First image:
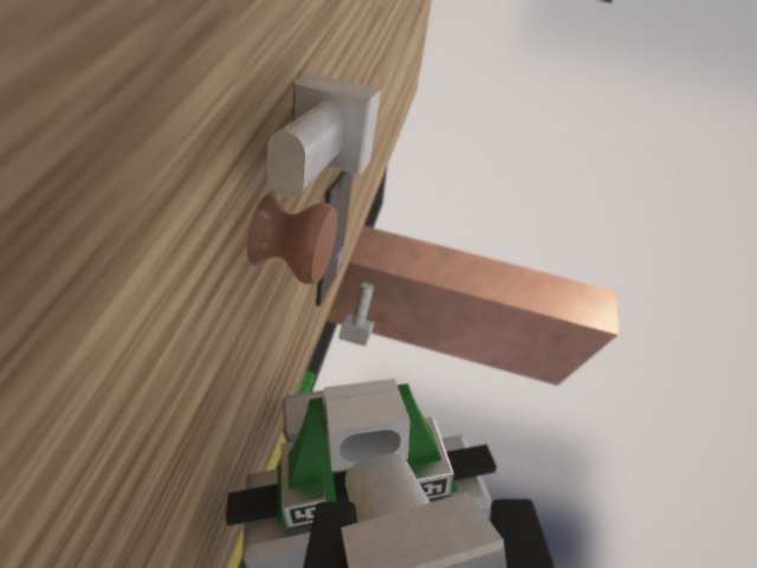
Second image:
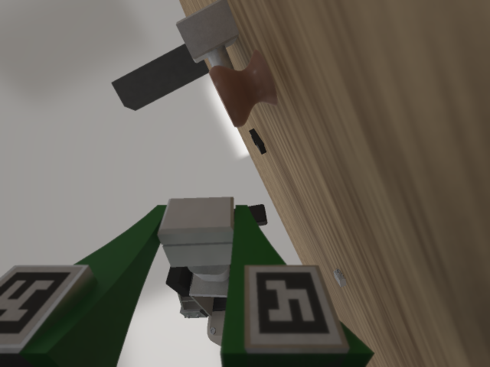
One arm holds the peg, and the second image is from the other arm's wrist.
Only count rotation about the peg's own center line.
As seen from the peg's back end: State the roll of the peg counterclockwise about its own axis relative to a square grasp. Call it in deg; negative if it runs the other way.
5
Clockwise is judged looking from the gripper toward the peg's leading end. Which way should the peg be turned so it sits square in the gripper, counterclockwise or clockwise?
clockwise
